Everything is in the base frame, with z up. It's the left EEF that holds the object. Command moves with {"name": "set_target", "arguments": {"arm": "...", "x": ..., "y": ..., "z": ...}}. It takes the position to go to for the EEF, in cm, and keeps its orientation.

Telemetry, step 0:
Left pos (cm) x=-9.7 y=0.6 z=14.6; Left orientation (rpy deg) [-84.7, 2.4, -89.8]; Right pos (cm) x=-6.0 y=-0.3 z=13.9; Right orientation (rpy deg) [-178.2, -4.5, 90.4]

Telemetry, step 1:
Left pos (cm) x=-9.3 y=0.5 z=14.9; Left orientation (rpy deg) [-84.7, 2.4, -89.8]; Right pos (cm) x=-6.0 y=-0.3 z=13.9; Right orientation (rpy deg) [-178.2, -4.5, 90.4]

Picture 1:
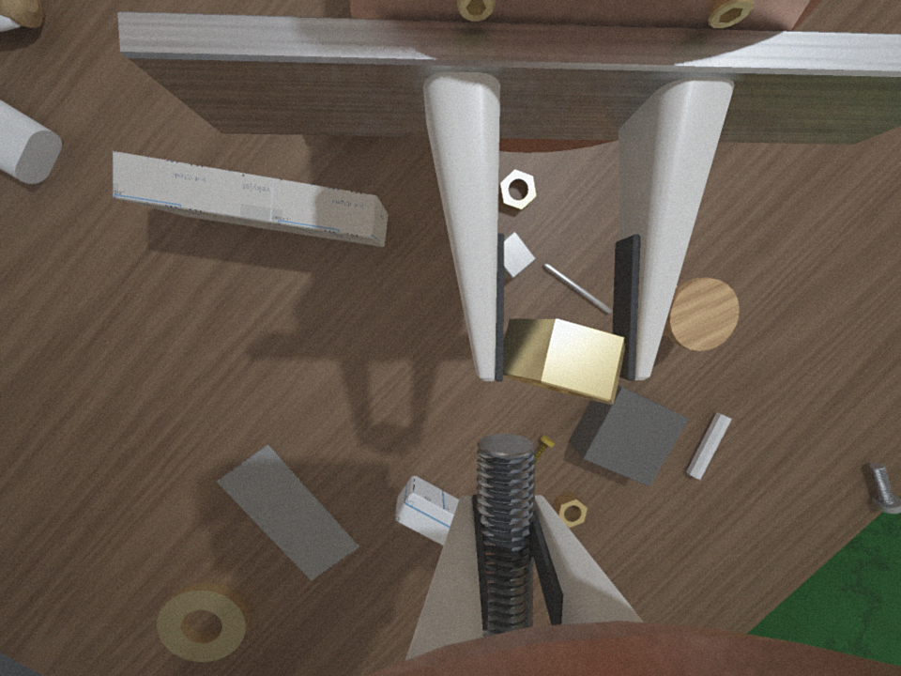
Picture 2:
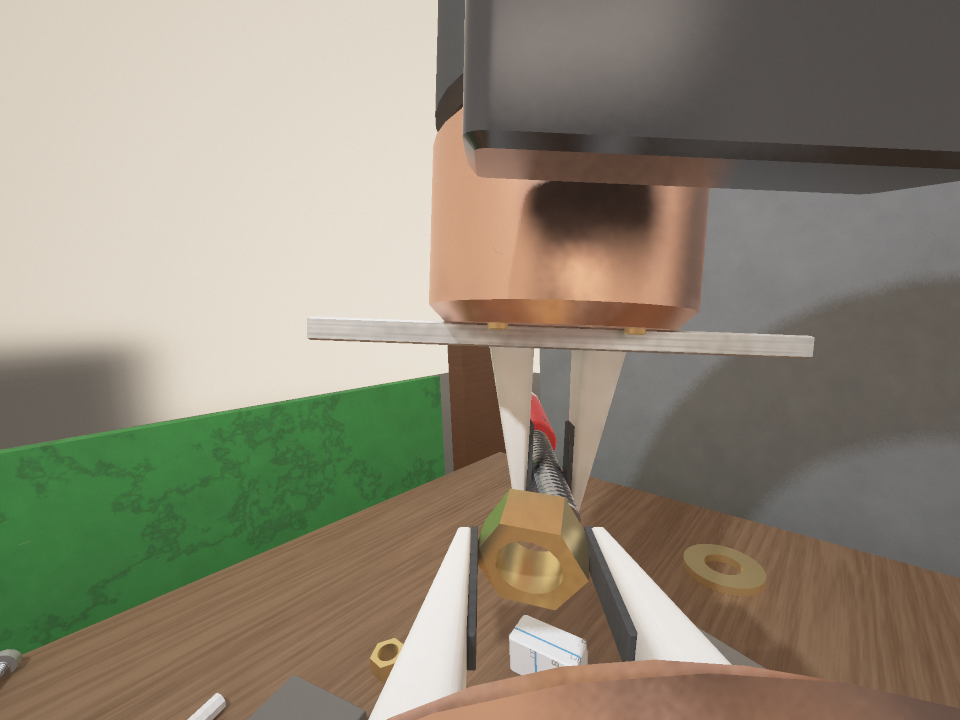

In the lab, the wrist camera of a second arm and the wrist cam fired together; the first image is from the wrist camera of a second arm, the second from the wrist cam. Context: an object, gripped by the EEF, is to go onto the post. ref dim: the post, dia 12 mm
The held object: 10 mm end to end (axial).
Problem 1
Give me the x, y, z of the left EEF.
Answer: x=-9.3 y=0.5 z=14.9
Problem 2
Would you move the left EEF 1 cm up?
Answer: {"name": "set_target", "arguments": {"arm": "left", "x": -9.3, "y": 0.5, "z": 15.9}}
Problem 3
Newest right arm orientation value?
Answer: [-178.2, -4.5, 90.4]
